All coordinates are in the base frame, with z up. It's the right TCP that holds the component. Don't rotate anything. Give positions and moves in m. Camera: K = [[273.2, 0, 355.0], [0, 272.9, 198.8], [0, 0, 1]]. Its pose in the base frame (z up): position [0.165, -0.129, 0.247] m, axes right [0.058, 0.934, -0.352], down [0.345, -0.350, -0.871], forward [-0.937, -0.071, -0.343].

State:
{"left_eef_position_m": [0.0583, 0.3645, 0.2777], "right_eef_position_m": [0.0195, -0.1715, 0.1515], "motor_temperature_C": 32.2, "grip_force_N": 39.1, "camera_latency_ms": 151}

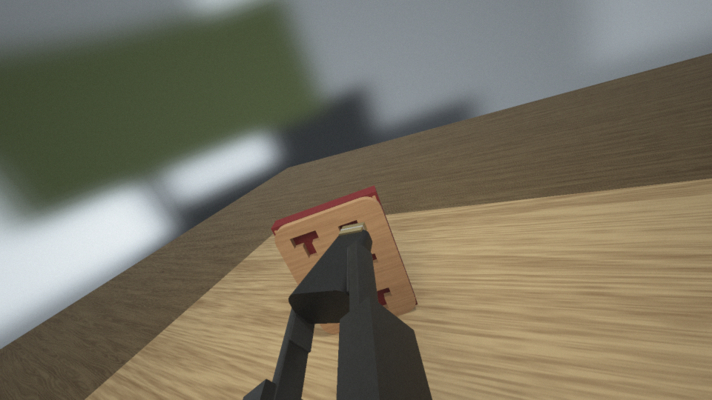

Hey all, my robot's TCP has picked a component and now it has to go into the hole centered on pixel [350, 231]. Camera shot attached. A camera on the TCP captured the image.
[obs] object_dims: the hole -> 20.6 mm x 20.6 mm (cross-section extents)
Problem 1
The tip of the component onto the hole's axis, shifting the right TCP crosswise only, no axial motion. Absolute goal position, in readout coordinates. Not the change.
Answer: [0.0187, -0.1884, 0.1234]
